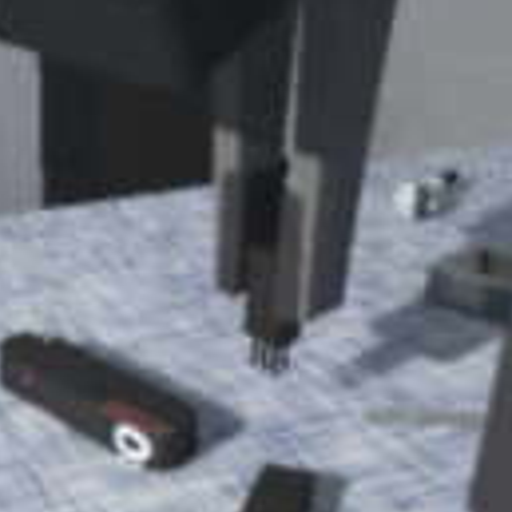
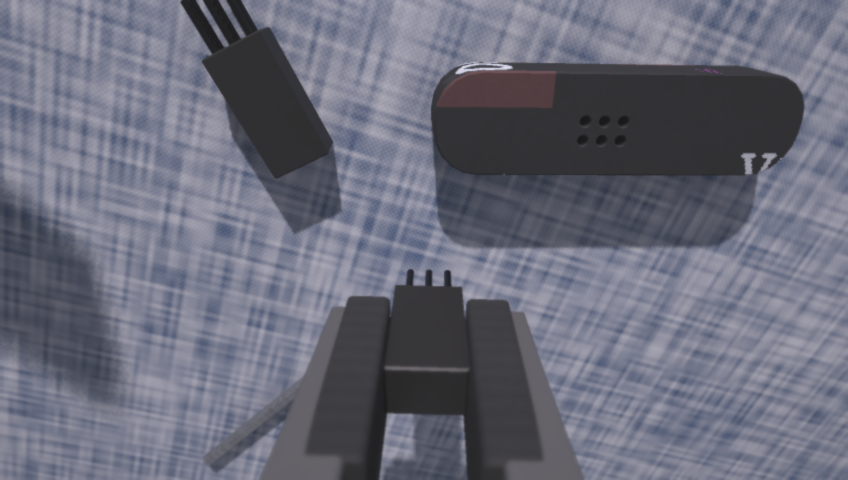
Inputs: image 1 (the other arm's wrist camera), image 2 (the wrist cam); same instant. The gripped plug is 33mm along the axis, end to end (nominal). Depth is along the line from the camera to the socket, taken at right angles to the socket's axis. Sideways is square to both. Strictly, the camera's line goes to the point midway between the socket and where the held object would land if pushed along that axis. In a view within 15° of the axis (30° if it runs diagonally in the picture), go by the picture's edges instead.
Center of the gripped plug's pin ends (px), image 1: (268, 369)
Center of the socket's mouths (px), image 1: (102, 379)
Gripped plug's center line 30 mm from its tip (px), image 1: (277, 261)
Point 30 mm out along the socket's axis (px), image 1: (102, 271)
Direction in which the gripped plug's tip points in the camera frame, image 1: [0.01, 0.92, 0.39]
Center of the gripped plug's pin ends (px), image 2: (428, 280)
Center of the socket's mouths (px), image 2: (603, 131)
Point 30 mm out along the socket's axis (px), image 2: (678, 187)
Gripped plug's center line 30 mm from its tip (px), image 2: (426, 379)
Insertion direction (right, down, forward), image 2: [-0.05, -0.44, 0.90]
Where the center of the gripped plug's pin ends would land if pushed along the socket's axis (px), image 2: (427, 266)
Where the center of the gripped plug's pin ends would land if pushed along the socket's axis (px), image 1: (267, 390)
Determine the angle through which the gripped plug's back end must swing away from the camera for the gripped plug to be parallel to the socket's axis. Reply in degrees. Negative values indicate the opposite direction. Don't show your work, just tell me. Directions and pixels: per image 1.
4
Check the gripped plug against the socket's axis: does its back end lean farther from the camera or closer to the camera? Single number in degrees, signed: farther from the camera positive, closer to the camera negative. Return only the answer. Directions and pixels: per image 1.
-4
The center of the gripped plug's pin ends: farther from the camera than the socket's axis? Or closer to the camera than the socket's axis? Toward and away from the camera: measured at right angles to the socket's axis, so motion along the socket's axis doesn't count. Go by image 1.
Closer
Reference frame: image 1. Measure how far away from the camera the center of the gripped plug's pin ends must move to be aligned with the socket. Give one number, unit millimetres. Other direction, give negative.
1.8
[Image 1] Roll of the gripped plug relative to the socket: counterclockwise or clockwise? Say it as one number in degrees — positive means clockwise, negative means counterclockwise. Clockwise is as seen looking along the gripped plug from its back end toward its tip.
0
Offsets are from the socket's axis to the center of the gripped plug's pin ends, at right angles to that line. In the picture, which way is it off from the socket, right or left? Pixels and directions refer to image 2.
left
